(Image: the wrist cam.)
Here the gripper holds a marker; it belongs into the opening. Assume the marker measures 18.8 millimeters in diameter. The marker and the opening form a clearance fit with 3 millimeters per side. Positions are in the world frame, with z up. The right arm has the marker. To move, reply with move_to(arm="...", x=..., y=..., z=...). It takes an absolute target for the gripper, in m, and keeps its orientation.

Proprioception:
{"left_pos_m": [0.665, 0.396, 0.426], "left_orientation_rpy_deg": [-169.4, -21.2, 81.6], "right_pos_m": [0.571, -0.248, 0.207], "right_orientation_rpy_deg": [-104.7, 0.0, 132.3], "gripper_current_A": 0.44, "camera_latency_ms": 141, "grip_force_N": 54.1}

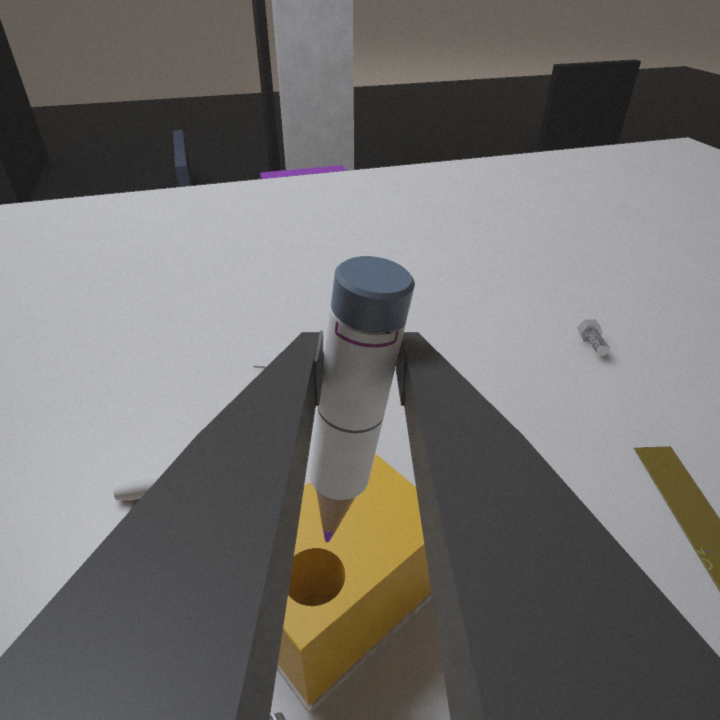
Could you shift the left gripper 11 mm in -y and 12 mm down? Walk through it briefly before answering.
Now at [0.665, 0.396, 0.426]
Move by [0.000, -0.011, -0.012]
x: 0.665 + 0.000 = 0.665
y: 0.396 - 0.011 = 0.385
z: 0.426 - 0.012 = 0.414
Final answer: move_to(arm="left", x=0.665, y=0.385, z=0.414)

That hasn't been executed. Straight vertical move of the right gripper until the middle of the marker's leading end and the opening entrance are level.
move_to(arm="right", x=0.571, y=-0.248, z=0.175)
